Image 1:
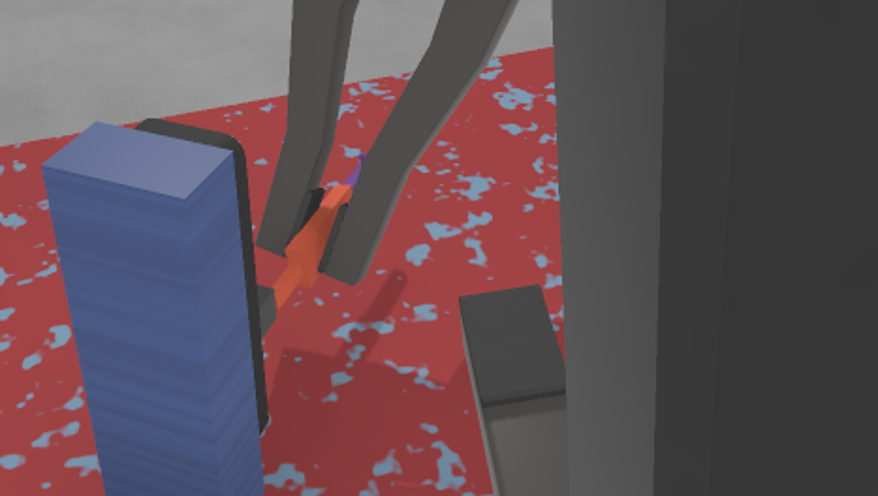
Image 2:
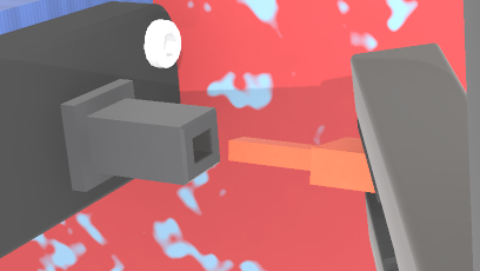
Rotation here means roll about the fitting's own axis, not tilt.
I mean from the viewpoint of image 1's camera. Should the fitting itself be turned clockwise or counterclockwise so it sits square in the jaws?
clockwise

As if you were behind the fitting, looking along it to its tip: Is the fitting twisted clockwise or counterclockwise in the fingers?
clockwise

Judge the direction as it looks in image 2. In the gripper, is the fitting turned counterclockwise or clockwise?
clockwise
